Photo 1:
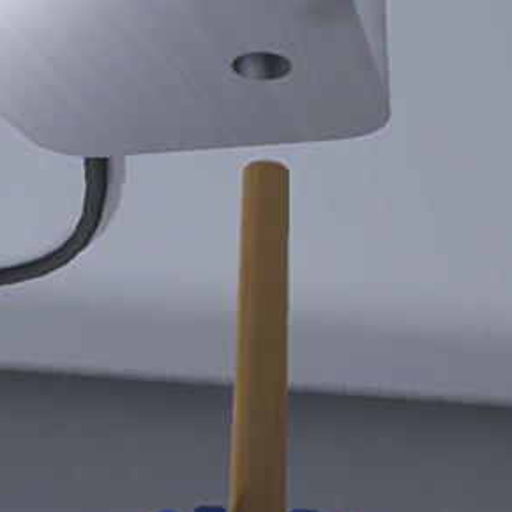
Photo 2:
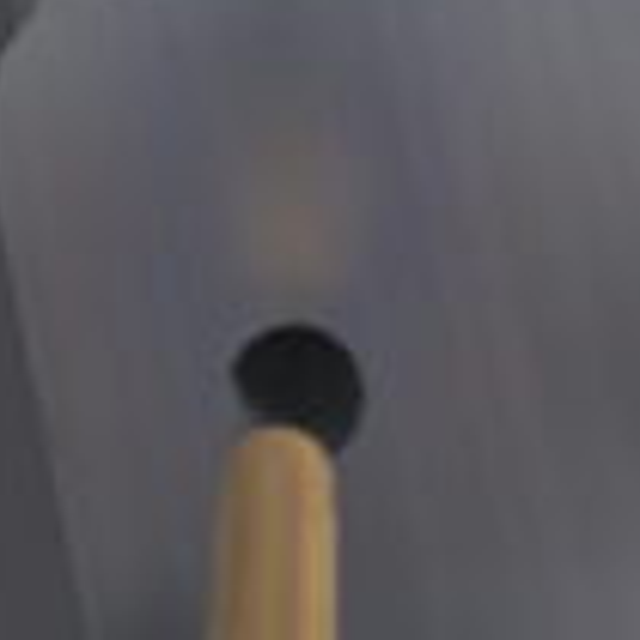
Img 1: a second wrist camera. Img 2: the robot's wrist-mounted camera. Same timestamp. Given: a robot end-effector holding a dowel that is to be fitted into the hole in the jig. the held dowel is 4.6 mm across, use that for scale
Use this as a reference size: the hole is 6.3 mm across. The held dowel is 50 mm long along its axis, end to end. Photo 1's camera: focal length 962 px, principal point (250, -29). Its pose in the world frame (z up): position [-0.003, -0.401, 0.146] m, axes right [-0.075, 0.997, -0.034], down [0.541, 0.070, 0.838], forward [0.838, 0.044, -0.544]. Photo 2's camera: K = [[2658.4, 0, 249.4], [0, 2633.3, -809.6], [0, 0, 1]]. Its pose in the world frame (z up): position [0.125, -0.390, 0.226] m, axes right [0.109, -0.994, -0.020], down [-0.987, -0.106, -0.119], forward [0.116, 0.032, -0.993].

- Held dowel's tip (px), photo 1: (266, 167)
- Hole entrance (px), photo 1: (262, 66)
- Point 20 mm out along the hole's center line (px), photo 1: (255, 260)
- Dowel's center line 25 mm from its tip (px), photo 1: (259, 453)
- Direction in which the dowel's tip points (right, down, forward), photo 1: [0.03, -0.84, 0.54]
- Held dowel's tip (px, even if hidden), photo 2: (277, 481)
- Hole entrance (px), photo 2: (295, 395)
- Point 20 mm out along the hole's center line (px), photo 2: (293, 571)
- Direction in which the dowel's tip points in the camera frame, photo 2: [0.02, 0.12, 0.99]
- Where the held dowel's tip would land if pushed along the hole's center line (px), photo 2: (279, 394)
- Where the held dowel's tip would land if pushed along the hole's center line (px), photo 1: (268, 66)
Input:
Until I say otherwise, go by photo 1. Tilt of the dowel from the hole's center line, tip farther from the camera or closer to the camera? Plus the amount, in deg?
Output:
Closer, 0.1 degrees
